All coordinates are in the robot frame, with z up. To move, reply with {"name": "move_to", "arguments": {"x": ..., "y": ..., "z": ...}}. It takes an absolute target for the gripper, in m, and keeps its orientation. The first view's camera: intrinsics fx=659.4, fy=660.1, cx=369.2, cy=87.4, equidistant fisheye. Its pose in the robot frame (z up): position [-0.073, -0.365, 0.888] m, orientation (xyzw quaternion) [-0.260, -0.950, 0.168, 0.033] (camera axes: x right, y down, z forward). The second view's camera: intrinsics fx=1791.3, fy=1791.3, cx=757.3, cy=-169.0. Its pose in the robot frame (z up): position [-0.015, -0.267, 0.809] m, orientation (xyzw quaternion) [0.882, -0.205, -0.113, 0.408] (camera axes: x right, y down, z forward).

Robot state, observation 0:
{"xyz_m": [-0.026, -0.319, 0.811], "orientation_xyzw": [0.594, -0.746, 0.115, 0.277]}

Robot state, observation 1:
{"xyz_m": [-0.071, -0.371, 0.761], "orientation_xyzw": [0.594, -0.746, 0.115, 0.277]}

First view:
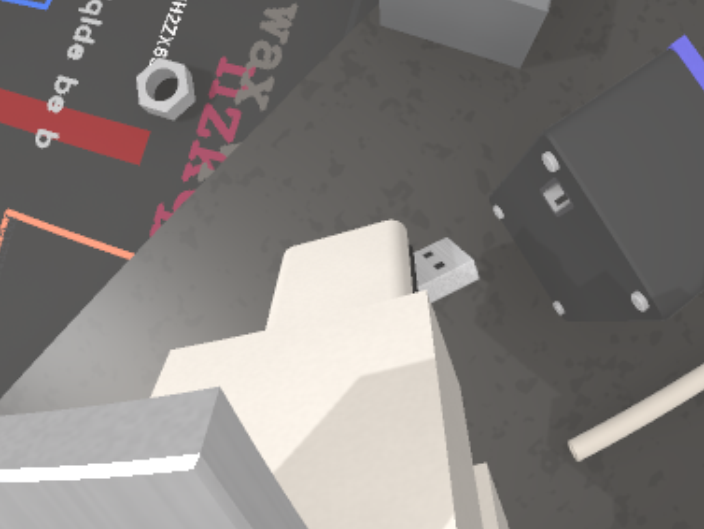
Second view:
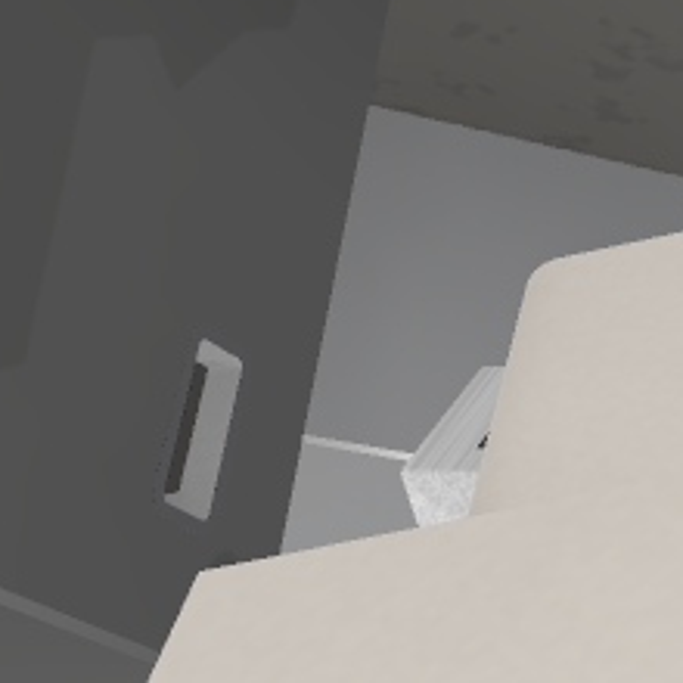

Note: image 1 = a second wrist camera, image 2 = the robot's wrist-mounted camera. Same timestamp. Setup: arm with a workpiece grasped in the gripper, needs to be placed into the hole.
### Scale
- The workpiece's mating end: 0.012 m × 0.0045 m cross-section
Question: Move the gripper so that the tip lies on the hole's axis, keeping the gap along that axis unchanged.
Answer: {"name": "move_to", "arguments": {"x": -0.071, "y": -0.371, "z": 0.756}}
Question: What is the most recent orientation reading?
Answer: [0.594, -0.746, 0.115, 0.277]
